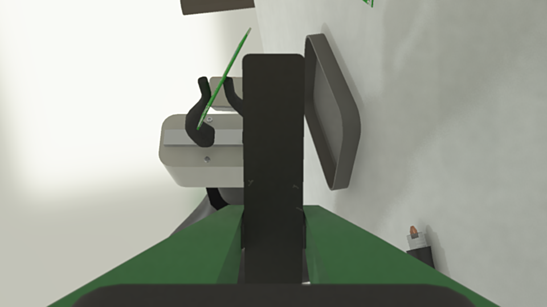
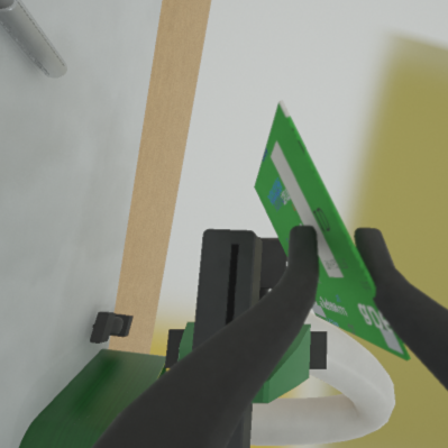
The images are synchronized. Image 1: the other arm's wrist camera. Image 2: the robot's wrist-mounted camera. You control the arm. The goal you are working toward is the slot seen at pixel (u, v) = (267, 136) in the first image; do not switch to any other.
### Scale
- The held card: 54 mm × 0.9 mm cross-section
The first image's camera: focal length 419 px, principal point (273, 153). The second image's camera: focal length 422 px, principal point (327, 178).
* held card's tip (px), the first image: (223, 79)
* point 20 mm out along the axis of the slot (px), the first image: (268, 131)
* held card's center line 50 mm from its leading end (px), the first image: (221, 80)
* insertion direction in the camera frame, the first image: [0.00, 0.17, -0.99]
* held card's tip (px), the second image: (285, 249)
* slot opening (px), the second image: (229, 316)
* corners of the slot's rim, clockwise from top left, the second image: (231, 244), (238, 244), (227, 393), (220, 393)
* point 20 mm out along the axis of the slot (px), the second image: (221, 321)
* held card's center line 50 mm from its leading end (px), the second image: (308, 240)
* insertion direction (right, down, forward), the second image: [-0.08, 0.23, 0.97]
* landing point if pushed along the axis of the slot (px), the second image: (285, 251)
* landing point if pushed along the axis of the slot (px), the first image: (220, 79)

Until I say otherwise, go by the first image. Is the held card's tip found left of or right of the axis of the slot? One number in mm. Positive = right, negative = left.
-20.7

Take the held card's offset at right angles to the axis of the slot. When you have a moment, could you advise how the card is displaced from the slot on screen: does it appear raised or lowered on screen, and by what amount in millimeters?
Raised, 25.6 mm

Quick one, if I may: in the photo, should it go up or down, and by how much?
Down, 25.6 mm

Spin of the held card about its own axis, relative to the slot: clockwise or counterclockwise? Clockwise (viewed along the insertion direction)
counterclockwise

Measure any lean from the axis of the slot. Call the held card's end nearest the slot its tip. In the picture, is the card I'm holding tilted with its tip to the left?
No

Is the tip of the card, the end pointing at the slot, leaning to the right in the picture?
Yes

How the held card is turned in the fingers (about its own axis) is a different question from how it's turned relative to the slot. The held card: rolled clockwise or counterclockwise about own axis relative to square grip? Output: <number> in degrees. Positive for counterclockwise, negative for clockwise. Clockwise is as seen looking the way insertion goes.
29

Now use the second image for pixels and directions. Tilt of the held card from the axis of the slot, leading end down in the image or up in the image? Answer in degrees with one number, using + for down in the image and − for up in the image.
0

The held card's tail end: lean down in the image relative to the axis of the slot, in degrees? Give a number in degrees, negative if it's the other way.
0
